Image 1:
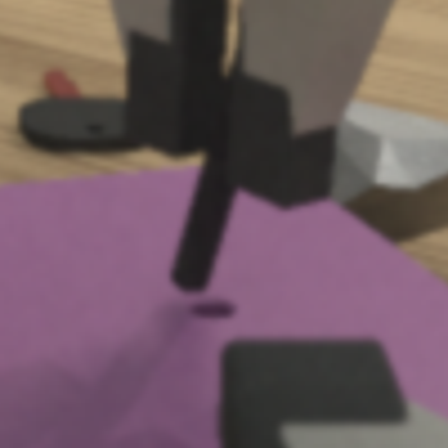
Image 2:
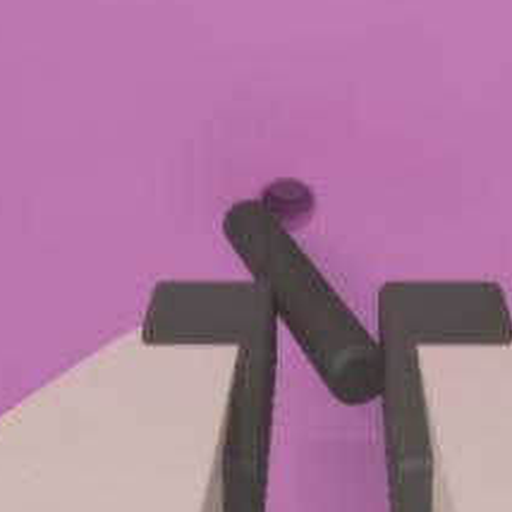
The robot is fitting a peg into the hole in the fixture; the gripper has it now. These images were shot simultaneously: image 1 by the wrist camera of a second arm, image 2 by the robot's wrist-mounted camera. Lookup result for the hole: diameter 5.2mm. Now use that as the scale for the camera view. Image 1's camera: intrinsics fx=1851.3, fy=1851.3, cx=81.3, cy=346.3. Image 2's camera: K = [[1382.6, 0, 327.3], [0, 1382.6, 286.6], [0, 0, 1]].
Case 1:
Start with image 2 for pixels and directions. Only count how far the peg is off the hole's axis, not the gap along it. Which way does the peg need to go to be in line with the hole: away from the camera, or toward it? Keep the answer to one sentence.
It needs to go toward the camera.
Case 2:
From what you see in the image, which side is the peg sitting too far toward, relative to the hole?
The left
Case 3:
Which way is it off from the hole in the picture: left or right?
Left
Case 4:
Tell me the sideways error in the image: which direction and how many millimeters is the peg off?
Left, 3.6 mm
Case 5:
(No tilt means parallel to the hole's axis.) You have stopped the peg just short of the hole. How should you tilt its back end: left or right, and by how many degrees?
Left, 17°
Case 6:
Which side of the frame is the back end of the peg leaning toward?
Right
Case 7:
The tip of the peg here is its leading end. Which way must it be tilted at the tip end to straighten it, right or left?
right
